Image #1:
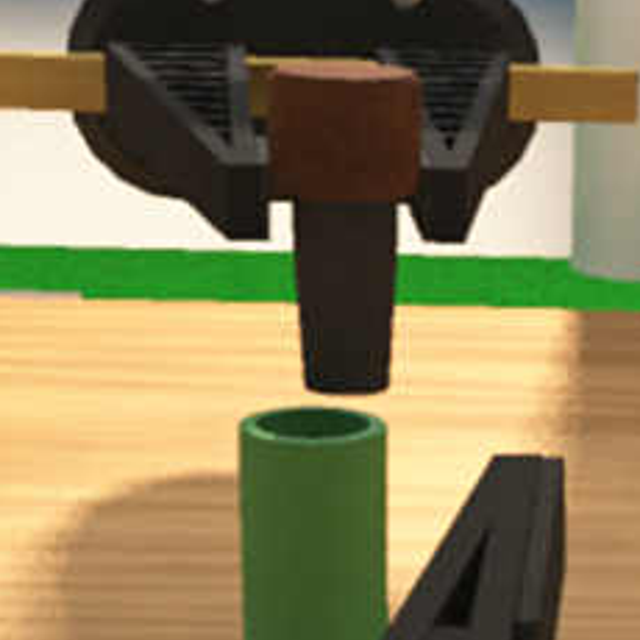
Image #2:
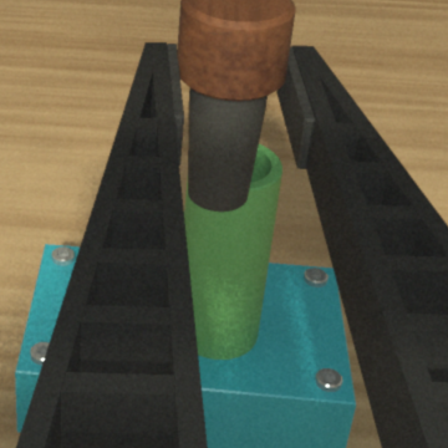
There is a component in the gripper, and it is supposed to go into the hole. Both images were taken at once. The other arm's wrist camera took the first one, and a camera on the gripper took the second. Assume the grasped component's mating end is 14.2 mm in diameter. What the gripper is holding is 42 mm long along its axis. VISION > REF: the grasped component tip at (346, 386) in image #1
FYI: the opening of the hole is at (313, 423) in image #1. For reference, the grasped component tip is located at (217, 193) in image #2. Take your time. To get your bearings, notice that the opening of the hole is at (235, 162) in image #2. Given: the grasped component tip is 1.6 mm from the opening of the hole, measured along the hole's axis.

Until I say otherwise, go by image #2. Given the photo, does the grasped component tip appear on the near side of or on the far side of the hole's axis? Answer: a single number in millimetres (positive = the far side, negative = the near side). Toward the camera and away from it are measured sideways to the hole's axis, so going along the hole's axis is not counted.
-13.9
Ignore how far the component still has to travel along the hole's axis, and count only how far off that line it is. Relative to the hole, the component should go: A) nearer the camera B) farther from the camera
B
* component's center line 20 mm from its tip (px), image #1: (345, 239)
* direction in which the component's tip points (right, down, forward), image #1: [-0.05, 0.93, 0.35]
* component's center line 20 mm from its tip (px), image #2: (226, 106)
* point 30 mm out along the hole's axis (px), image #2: (250, 33)
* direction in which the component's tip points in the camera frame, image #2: [-0.01, 0.84, 0.54]
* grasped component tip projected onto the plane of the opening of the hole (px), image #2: (217, 199)
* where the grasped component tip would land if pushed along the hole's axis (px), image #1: (346, 397)
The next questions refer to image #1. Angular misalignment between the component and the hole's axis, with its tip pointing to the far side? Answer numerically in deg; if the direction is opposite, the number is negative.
0
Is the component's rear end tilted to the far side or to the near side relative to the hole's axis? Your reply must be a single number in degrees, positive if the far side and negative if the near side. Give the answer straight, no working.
0
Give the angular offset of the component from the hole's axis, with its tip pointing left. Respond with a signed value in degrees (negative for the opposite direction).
0
